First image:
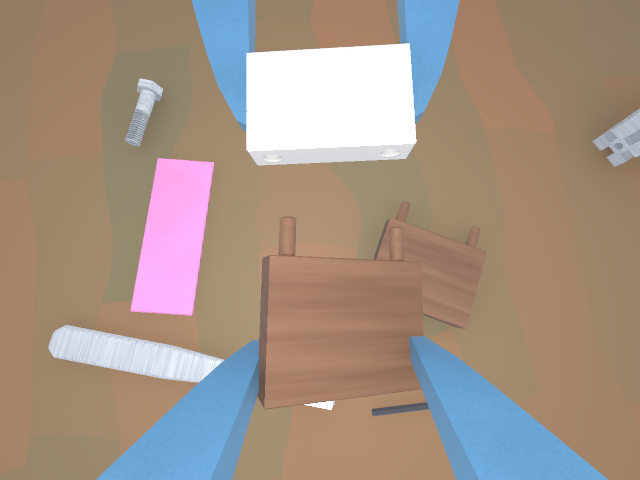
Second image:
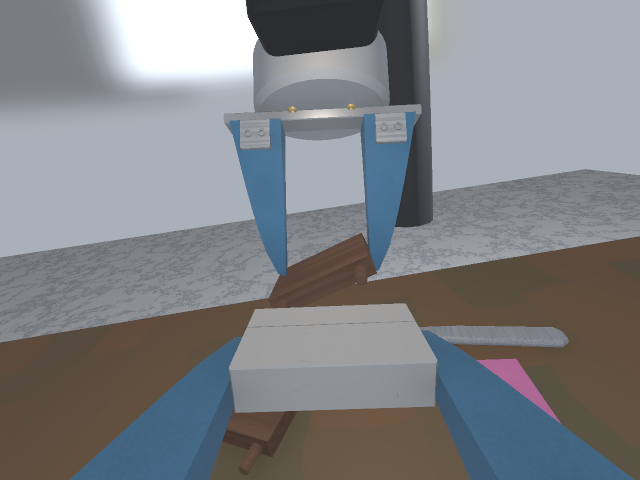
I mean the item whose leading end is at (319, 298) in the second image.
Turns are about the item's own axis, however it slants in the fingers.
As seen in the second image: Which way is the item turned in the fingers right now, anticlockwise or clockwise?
Anticlockwise
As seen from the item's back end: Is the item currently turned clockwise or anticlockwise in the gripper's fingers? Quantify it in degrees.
24.5° clockwise
